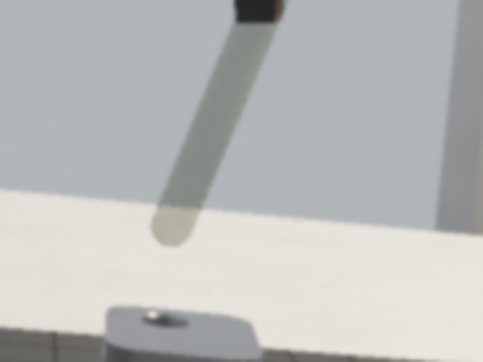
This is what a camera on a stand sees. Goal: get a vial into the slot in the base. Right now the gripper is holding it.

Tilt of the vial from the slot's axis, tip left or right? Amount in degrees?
Left, 17°
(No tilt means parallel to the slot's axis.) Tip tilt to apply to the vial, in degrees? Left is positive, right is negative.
-17°
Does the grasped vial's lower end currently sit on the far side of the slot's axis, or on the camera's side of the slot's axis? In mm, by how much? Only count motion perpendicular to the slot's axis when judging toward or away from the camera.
Hard to tell from this view: probably between 8 mm to the camera's side and 6 mm to the far side. A closer look or another angle would help.
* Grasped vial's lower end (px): (164, 244)
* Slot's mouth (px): (163, 320)
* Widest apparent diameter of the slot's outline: 49 px
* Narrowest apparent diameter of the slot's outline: 12 px
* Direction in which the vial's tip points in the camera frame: [-0.36, 0.93, 0.11]
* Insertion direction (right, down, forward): [-0.07, 0.99, 0.11]
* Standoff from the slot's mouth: 24 mm
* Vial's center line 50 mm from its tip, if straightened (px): (177, 90)
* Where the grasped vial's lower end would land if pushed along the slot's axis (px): (157, 317)
